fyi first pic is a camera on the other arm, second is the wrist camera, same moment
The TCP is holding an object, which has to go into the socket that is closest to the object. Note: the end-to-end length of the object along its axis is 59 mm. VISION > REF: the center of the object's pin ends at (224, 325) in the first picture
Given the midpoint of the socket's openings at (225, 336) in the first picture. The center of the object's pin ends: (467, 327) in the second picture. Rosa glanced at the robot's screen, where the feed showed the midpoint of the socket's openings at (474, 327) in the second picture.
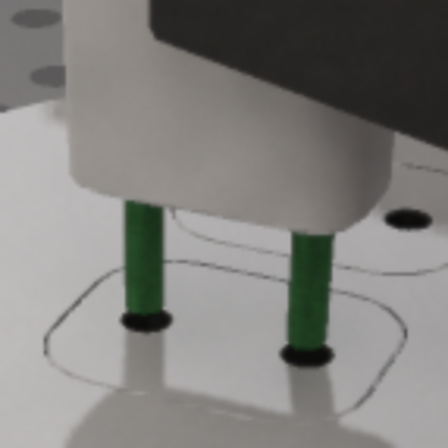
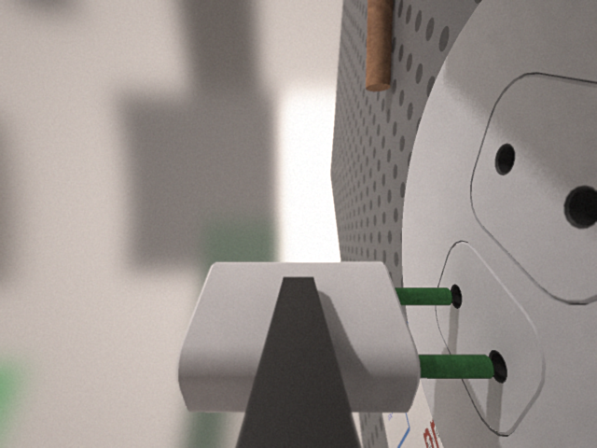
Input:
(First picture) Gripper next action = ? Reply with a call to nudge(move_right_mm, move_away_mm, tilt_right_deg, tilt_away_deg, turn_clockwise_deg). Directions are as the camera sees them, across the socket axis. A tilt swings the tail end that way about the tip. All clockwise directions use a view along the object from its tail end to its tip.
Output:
nudge(0.2, 0.2, 0, 0, 0)
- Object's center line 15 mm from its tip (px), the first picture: (227, 192)
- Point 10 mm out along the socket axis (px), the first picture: (228, 250)
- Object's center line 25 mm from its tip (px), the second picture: (354, 327)
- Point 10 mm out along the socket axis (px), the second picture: (428, 326)
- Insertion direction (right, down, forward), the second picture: [1.00, 0.00, -0.01]
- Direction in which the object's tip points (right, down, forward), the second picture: [1.00, 0.00, -0.01]
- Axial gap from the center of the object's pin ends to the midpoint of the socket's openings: 1.4 mm
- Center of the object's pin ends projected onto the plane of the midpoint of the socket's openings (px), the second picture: (473, 327)
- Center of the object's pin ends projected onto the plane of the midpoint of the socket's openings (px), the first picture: (223, 337)
